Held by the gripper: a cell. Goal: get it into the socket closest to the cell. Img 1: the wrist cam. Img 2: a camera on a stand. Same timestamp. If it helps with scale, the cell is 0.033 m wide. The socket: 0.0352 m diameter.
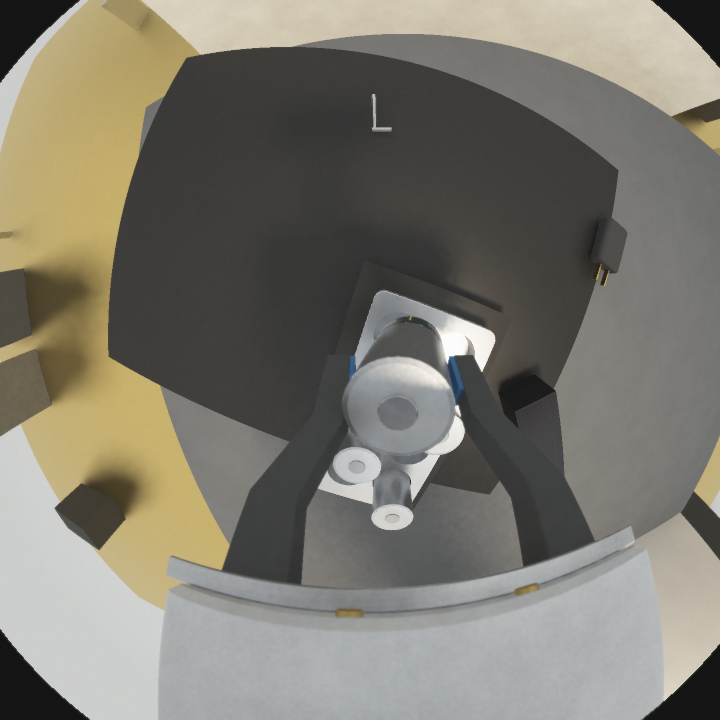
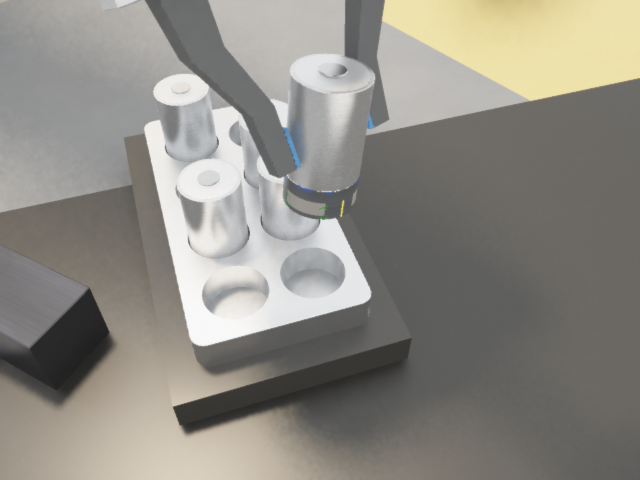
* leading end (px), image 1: (409, 349)
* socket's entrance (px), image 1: (398, 336)
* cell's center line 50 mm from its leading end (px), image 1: (401, 395)
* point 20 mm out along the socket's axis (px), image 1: (400, 343)
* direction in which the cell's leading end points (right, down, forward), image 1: [0.19, -0.31, 0.93]
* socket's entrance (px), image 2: (312, 272)
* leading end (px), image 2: (318, 196)
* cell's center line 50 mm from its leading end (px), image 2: (329, 97)
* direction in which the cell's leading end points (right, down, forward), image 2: [-0.09, 0.74, 0.66]
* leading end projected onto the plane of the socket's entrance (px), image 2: (319, 283)
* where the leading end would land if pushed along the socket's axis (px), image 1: (401, 325)
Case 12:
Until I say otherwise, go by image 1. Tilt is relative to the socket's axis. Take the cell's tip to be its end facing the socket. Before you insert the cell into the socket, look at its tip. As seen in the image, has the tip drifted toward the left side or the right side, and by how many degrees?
The right side, 8 degrees
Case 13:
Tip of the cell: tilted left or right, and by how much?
Right by 8°
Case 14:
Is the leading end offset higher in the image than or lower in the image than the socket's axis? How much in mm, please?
higher, 8.0 mm
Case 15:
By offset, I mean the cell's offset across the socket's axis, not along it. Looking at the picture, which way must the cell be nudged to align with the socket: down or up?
Down
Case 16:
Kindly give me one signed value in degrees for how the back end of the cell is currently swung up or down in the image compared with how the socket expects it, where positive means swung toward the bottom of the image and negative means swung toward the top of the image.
+2°
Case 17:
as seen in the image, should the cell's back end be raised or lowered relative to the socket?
it should be raised.
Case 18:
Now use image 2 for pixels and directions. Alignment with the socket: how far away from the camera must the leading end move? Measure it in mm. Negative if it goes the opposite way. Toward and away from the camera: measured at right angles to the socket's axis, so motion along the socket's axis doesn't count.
7.6
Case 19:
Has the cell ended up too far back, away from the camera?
No
